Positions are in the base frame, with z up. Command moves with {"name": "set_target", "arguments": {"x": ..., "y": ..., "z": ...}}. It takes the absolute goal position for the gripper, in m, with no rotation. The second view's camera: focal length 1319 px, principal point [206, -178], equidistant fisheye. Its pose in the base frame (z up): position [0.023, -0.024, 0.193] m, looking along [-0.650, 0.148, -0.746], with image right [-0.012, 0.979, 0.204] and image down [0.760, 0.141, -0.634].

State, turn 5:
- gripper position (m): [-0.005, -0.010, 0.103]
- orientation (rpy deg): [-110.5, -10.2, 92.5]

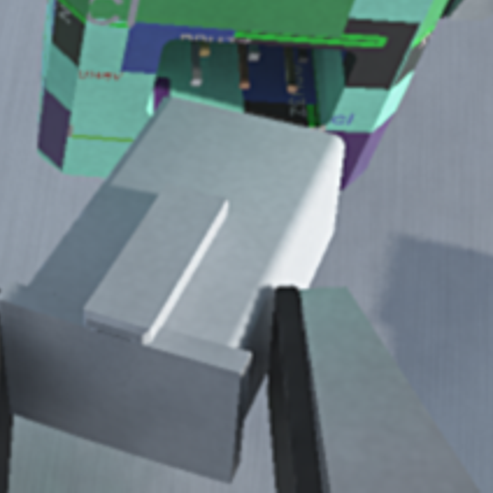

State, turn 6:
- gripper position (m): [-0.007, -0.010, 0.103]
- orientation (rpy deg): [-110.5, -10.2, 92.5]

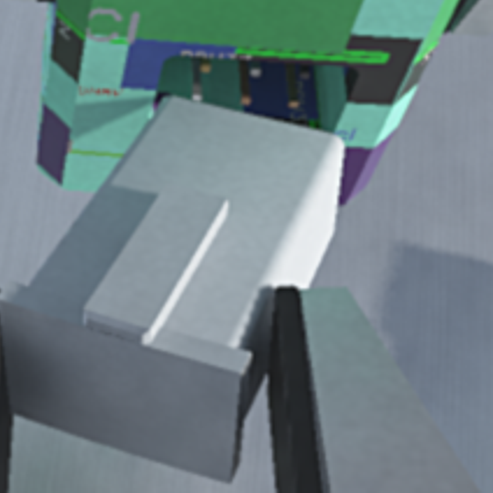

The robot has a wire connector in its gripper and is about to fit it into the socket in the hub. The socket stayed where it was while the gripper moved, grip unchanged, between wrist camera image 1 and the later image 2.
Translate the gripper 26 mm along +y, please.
{"name": "set_target", "arguments": {"x": -0.007, "y": 0.016, "z": 0.103}}
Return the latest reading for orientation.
[-110.5, -10.2, 92.5]
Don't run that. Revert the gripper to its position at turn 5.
{"name": "set_target", "arguments": {"x": -0.005, "y": -0.010, "z": 0.103}}
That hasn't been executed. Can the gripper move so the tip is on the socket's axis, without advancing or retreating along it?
{"name": "set_target", "arguments": {"x": -0.007, "y": -0.010, "z": 0.106}}
